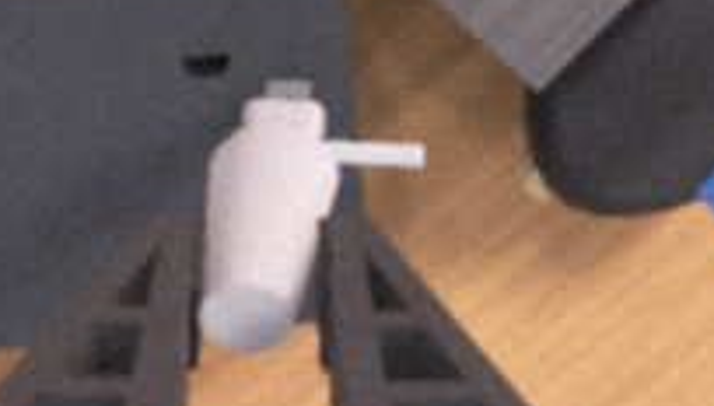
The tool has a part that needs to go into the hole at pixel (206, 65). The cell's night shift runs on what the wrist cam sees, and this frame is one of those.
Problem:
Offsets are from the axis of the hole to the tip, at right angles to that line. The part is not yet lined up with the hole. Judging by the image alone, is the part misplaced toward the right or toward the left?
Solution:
Toward the right

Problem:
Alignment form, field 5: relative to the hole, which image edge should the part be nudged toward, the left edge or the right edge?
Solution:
Left edge

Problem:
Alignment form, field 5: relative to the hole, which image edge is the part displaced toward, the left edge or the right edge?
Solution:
Right edge

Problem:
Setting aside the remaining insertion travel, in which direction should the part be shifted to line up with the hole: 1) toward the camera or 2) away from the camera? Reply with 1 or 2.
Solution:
1

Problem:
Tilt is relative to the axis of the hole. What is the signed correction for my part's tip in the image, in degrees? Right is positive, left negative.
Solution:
-4°

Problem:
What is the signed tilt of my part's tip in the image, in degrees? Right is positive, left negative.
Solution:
4°
